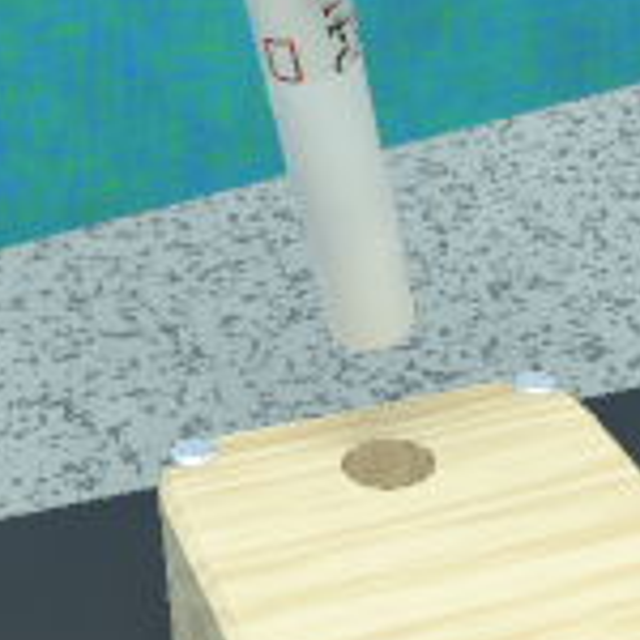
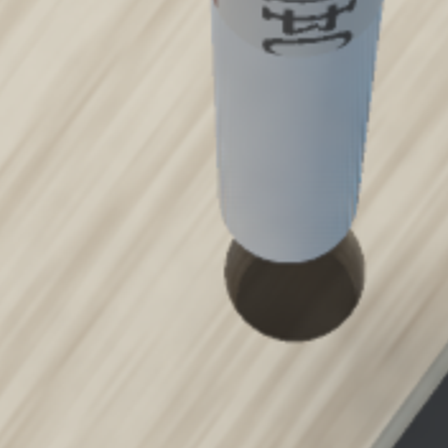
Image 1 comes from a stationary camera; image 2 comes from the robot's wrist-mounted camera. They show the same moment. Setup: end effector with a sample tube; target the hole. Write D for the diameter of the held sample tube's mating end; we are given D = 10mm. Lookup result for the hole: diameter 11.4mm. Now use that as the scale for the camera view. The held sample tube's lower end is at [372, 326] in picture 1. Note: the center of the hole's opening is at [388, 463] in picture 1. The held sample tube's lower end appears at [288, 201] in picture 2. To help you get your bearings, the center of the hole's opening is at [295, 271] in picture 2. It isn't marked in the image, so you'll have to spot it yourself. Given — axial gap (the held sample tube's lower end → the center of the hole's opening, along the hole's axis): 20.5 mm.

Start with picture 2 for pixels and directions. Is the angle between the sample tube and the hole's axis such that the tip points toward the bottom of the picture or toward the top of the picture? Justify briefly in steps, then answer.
Tip at [288, 201]
30 mm back along its center line: [295, 20]
If it were straight, that would be at [284, 139]
The difference has a component of 121.2 px toward the top of the picture
At about 16.87 px/mm, that's 121.2 / 16.87 = 7.2 mm
Its upper end leans asin(7.2 / 30) = 14° that way, so its tip points toward the bottom of the picture
Answer: down

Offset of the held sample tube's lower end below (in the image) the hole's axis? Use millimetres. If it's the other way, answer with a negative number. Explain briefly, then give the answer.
Tip at [288, 201], hole at [295, 271]
Gap along the axis ≈ 20.5 mm
Pushed straight in, it lands at [290, 232]
Its miss has a component of 39.8 px toward the top of the picture
Scale that way ≈ 12.32 px/mm
Offset = 39.8 / 12.32 = 3.2 mm
Answer: -3.2

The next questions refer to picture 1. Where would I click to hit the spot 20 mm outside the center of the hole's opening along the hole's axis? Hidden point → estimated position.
[385, 318]

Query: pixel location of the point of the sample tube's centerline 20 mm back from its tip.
[340, 183]

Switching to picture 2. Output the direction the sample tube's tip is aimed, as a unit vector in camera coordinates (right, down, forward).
[-0.02, 0.29, 0.96]

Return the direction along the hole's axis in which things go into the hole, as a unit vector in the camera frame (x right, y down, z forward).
[0.00, 0.05, 1.00]

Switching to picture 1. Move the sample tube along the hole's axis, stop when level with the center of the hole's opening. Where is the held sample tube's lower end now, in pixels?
[376, 477]
